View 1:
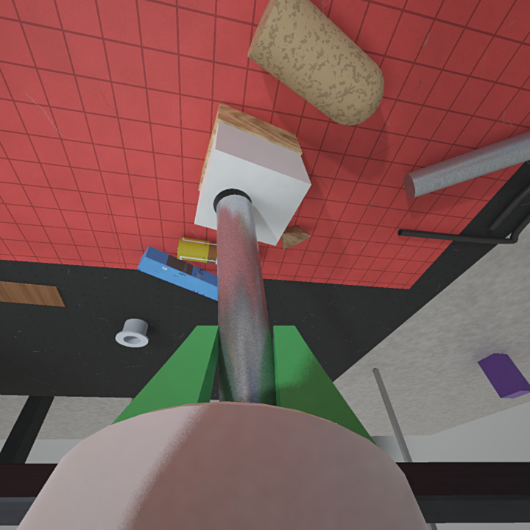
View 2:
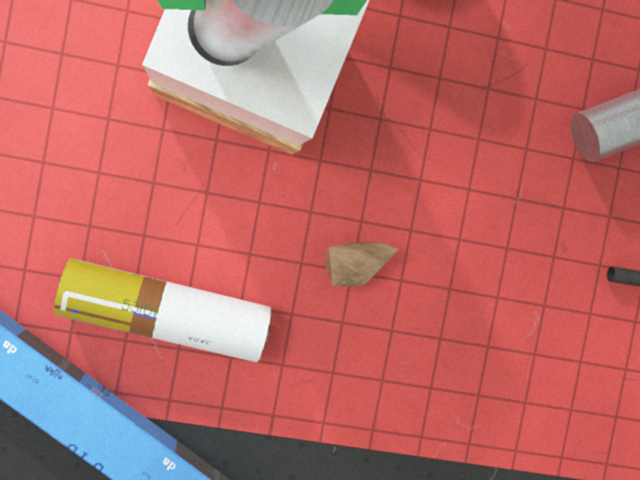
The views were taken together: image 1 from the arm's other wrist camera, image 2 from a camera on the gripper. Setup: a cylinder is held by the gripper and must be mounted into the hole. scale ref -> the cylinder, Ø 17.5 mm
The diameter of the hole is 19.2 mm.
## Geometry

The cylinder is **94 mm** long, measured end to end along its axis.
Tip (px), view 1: (234, 209)
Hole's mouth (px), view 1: (233, 206)
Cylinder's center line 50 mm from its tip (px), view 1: (241, 299)
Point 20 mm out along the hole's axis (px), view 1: (232, 232)
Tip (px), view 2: (229, 25)
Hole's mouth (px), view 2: (226, 27)
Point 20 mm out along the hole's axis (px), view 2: (227, 9)
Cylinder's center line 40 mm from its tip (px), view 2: (244, 6)
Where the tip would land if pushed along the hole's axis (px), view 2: (229, 27)
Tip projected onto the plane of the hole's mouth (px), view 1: (234, 206)
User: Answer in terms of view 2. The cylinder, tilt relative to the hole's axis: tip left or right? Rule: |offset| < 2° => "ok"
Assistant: Left
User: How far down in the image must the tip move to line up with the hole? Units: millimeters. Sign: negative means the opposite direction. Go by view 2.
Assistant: 0.0
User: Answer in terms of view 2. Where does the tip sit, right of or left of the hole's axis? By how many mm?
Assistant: Right, 0.8 mm
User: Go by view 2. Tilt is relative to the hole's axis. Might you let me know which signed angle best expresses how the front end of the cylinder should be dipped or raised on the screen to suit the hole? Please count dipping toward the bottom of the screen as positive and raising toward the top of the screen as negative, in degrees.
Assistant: +6°
